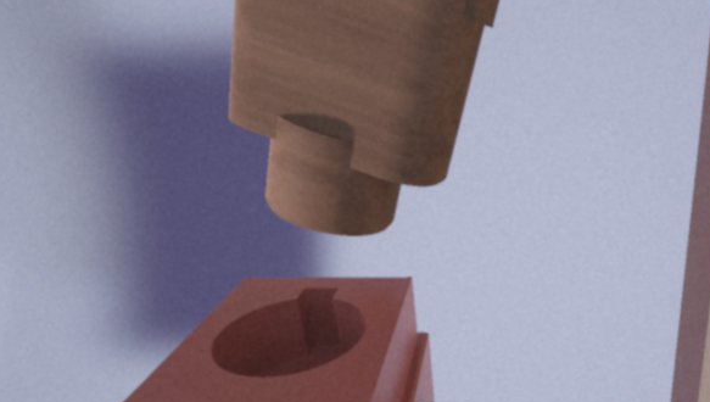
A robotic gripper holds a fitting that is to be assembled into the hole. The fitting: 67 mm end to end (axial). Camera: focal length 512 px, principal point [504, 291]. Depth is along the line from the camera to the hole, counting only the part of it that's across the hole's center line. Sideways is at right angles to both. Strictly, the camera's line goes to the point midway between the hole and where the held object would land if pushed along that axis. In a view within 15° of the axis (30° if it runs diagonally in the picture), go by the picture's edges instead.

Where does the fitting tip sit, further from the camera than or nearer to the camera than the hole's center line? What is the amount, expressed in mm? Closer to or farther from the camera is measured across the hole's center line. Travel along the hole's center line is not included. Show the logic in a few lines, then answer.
Tip at [331, 210], hole at [292, 332]
Gap along the axis ≈ 9.4 mm
Pushed straight in, it lands at [342, 271]
Its miss has a component of 51.4 px further from the camera
Scale that way ≈ 3.38 px/mm
Offset = 51.4 / 3.38 = 15.2 mm
So: further, 15.2 mm
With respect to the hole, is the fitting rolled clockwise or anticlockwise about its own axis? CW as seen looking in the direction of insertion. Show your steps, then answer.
Across its tip, its midline runs from [280, 190] to [384, 230]
Matched to the hole, that would run from [273, 194] to [388, 225]
So it's rolled about 14° clockwise
So: clockwise
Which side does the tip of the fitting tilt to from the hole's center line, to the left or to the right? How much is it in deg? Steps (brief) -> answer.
Tip at [331, 210]
20 mm back along its center line: [354, 60]
If it were straight, that would be at [305, 52]
The difference has a component of 46.3 px to the right
At about 8.5 px/mm, that's 46.3 / 8.5 = 5.4 mm
Its rear end leans asin(5.4 / 20) = 16° that way, so its tip points to the left
So: left, 16 degrees
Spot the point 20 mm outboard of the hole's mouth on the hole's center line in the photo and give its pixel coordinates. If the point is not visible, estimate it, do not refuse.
[253, 165]
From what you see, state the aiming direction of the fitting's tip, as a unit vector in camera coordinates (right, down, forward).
[-0.29, 0.85, 0.43]
